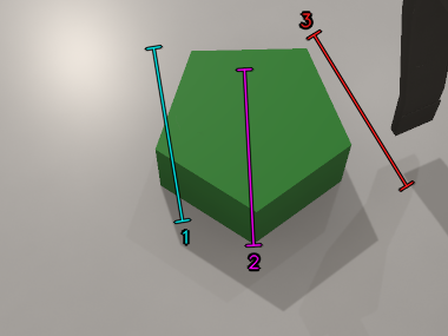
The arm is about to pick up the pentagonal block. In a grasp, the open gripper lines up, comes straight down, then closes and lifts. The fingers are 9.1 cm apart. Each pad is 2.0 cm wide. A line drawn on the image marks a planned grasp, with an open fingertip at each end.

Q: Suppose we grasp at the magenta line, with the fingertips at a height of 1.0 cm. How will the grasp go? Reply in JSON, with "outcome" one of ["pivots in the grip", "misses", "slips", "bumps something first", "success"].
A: {"outcome": "success"}
